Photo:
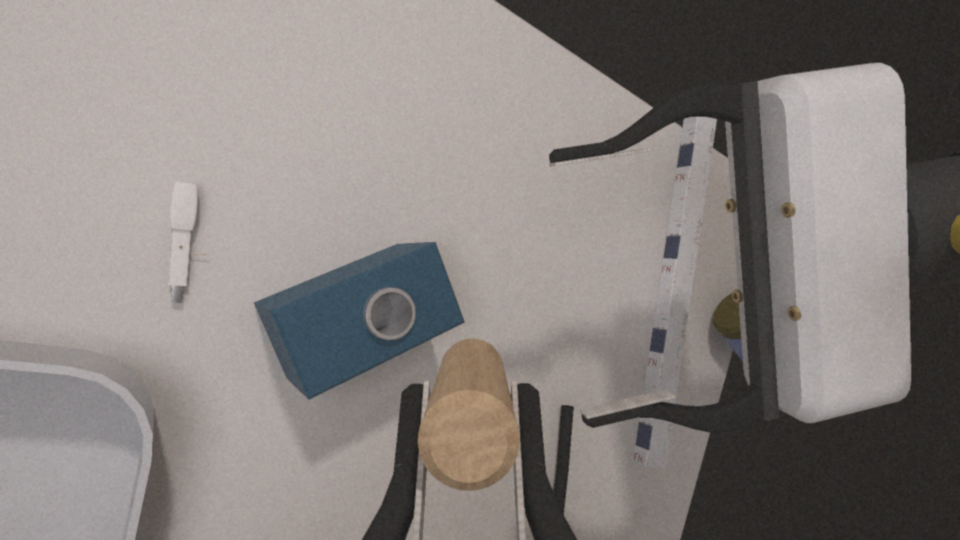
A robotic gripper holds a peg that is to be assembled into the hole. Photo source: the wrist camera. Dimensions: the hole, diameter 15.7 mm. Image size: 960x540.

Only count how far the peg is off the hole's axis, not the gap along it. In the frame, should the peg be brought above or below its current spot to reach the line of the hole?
Above
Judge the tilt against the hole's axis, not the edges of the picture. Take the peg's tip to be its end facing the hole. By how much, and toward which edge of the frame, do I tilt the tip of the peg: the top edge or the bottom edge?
9° toward the bottom edge
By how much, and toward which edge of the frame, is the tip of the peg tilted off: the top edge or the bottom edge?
9° toward the top edge
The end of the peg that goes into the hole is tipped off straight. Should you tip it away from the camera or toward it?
toward
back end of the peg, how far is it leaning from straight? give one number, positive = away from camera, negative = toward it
-26°
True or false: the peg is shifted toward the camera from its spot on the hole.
True
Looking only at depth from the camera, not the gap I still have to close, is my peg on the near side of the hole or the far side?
It's on the near side.
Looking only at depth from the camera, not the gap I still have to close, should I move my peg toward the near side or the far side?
Toward the far side.
